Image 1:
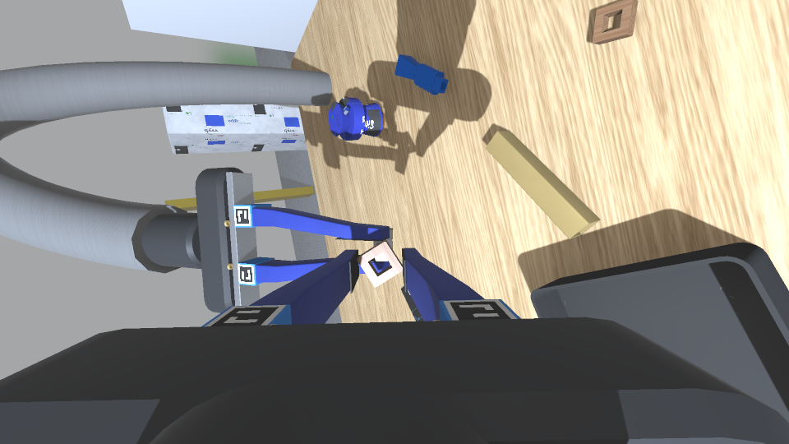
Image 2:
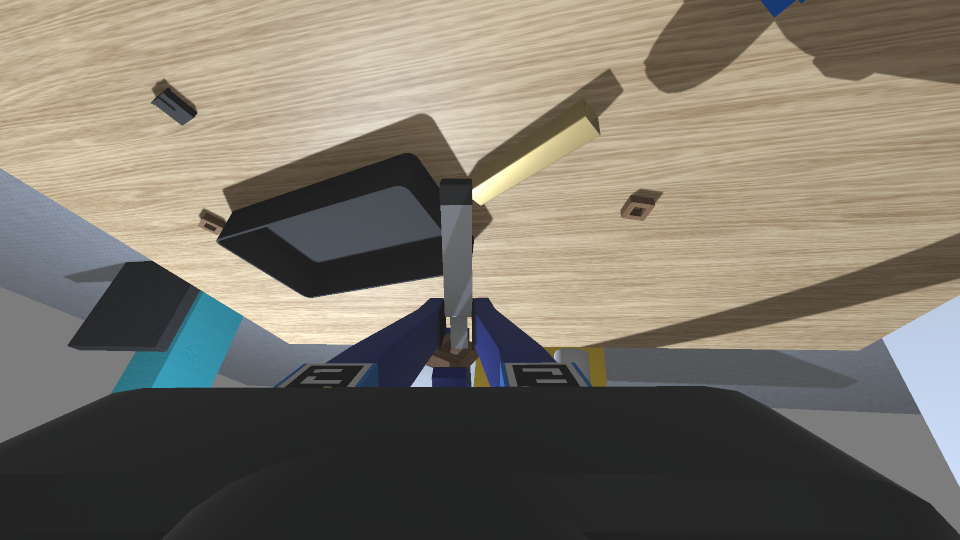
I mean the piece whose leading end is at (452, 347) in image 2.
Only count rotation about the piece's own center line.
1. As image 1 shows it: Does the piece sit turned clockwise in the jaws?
no
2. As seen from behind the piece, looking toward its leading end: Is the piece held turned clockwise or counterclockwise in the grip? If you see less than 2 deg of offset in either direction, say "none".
counterclockwise
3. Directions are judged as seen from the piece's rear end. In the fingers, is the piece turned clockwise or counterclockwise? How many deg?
counterclockwise, 31 deg
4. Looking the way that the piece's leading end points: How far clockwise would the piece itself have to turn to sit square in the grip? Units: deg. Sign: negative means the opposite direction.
31
